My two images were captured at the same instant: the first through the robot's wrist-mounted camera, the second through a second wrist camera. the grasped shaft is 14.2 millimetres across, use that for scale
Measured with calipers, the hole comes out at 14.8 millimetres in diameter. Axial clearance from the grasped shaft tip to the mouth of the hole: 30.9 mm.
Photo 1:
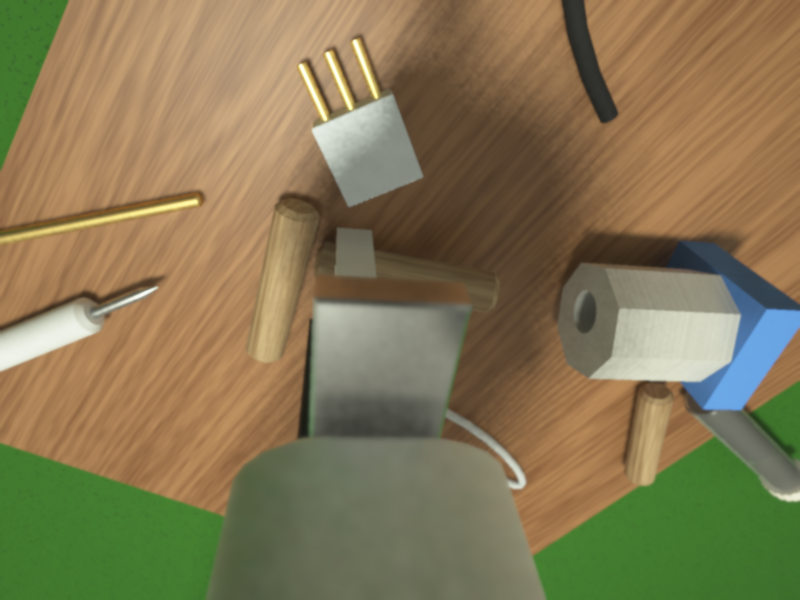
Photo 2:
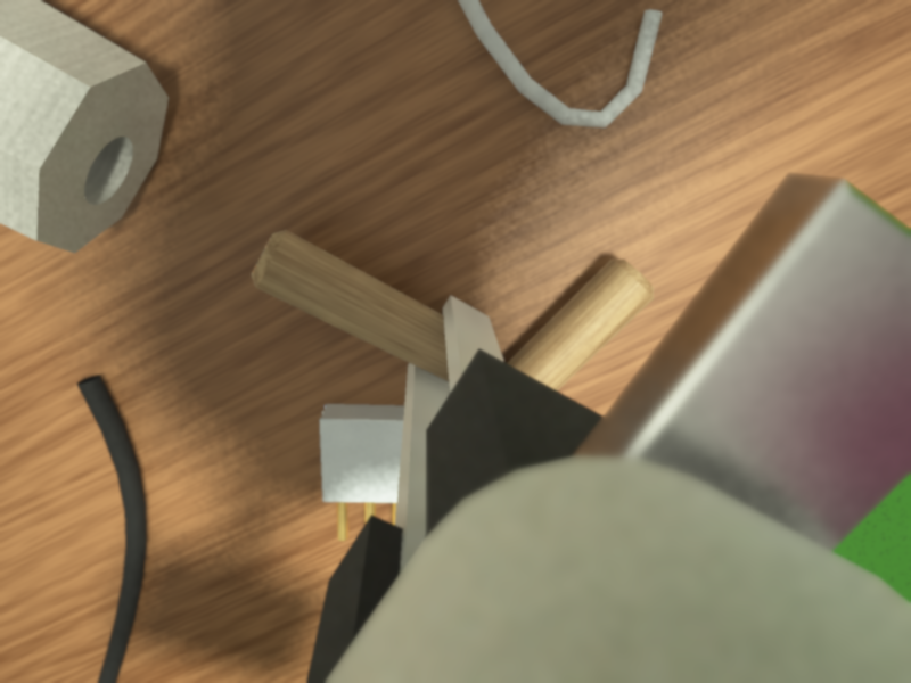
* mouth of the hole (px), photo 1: (584, 312)
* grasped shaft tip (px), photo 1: (495, 293)
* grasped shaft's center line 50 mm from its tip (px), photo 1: (350, 267)
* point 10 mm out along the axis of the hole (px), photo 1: (557, 310)
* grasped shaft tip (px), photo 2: (262, 254)
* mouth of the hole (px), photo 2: (109, 171)
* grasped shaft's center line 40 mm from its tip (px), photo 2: (417, 334)
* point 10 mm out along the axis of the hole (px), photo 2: (159, 198)
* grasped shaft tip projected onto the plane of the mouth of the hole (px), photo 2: (121, 178)
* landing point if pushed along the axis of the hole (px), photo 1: (579, 297)

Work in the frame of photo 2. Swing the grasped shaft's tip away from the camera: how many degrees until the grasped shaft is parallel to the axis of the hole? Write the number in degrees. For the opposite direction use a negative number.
+10.0

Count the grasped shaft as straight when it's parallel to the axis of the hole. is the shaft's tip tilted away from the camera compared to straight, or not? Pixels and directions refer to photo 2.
no

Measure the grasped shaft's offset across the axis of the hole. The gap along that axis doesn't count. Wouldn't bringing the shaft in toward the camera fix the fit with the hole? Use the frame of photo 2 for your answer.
Yes

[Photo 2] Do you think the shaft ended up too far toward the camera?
No
